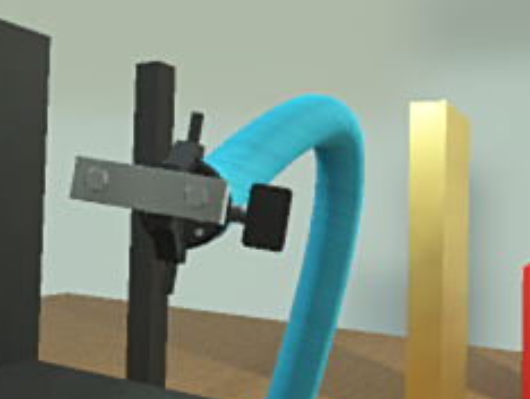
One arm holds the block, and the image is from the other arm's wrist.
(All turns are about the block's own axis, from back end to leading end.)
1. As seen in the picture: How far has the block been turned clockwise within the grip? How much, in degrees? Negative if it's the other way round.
0
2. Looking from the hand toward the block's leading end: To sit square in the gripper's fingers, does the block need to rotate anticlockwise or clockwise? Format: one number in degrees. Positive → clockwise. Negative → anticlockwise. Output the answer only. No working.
0
